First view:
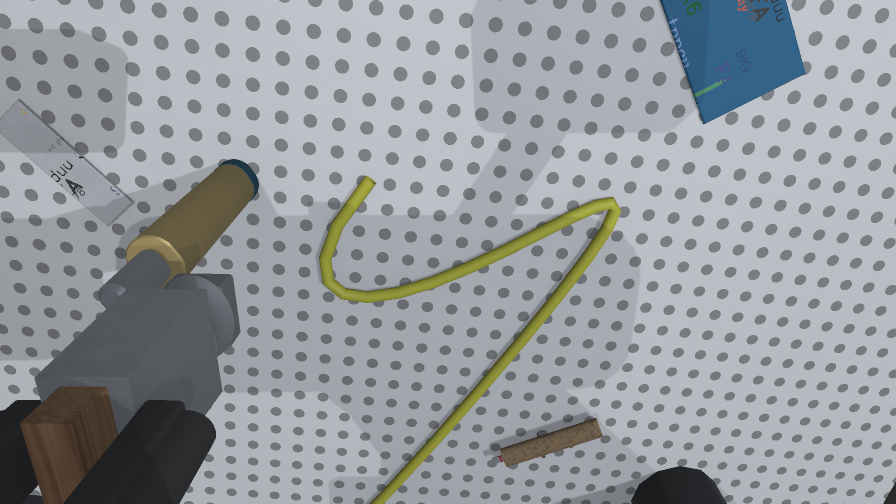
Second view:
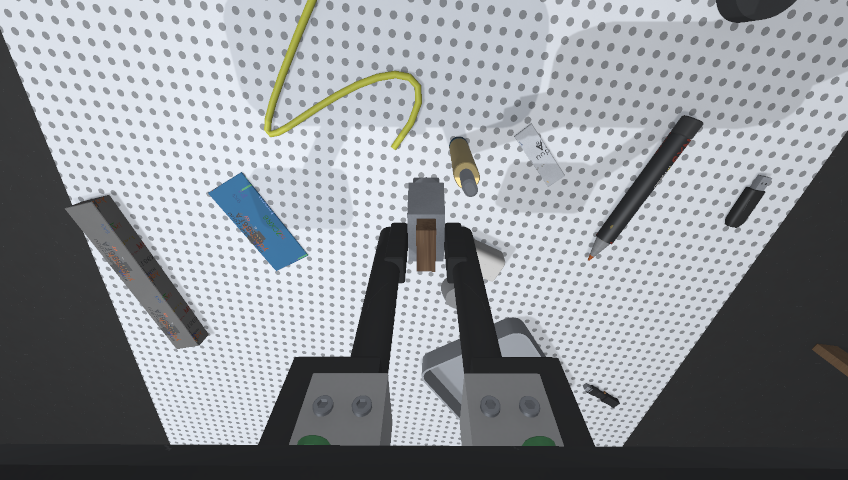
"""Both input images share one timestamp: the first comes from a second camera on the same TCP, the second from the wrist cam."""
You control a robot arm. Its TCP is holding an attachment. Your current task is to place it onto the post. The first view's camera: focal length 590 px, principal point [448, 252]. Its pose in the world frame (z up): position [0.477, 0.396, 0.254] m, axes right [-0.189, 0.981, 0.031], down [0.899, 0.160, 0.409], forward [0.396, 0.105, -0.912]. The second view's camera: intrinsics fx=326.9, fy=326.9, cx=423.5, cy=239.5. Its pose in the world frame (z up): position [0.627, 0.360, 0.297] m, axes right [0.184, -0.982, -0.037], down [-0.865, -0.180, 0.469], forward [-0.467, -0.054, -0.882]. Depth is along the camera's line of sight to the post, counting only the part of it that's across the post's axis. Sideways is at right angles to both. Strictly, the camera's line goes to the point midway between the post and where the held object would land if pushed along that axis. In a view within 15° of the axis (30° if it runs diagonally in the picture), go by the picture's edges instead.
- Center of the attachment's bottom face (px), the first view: [209, 304]
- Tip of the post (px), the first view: [115, 304]
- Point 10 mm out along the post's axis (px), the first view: [96, 324]
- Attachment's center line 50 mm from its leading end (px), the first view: [106, 423]
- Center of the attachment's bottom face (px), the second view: [426, 191]
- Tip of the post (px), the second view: [470, 189]
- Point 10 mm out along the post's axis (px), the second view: [471, 195]
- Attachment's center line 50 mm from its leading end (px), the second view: [426, 235]
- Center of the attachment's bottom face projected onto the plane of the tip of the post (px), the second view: [426, 190]
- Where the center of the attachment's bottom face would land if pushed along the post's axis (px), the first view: [212, 300]
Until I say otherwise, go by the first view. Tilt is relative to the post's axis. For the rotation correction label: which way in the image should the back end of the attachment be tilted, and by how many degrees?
Right, 4°
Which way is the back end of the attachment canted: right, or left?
It's canted left.
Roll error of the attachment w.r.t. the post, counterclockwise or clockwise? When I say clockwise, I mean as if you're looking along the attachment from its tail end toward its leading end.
Clockwise
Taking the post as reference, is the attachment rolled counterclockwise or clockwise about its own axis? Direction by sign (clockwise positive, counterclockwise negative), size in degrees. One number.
+29
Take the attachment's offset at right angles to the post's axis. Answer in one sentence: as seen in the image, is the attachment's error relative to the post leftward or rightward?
Its error is rightward.
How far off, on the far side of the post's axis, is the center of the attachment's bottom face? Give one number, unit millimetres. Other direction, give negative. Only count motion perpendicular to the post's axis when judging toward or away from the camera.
-18.2
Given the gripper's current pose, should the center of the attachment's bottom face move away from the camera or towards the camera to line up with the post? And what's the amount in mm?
Away, 18.2 mm
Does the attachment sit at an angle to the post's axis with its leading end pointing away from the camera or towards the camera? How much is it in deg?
Away, 1 degree
